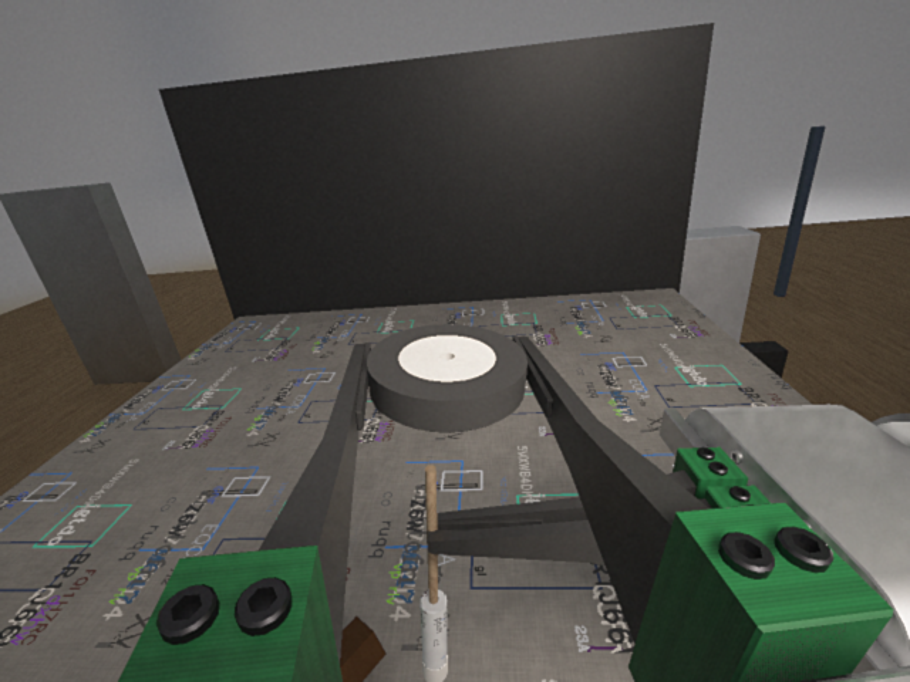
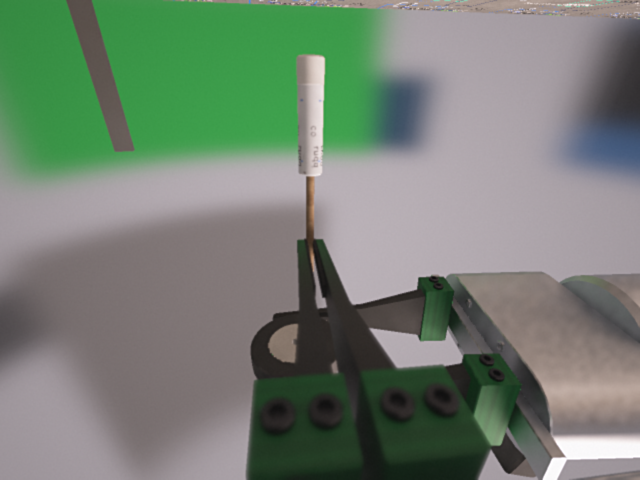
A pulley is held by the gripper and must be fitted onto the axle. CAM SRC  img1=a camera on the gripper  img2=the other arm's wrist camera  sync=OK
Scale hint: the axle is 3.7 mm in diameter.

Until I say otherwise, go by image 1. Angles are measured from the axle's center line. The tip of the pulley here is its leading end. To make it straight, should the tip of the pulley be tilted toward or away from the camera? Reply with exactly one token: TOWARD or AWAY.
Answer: TOWARD

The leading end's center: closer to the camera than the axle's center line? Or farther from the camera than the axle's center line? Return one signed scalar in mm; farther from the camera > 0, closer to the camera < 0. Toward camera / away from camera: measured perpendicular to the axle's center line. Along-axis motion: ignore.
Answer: 7.8

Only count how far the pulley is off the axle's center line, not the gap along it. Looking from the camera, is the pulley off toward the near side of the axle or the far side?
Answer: Far side

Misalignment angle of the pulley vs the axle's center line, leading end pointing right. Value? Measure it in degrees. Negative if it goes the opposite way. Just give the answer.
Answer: 0

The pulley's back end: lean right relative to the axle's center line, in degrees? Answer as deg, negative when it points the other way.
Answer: 0
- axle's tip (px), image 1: (430, 468)
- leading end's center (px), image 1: (447, 386)
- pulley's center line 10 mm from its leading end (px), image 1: (447, 358)
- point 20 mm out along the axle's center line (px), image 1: (429, 417)
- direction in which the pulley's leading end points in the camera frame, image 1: [-0.01, 0.90, 0.44]
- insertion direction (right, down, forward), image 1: [0.00, 0.91, 0.40]
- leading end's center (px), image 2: (296, 341)
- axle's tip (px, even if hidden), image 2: (309, 294)
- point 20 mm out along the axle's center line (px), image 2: (309, 324)
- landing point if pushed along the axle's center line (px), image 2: (295, 301)
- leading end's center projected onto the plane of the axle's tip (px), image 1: (447, 453)

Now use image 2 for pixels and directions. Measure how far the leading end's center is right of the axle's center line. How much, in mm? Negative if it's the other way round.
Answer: -7.6
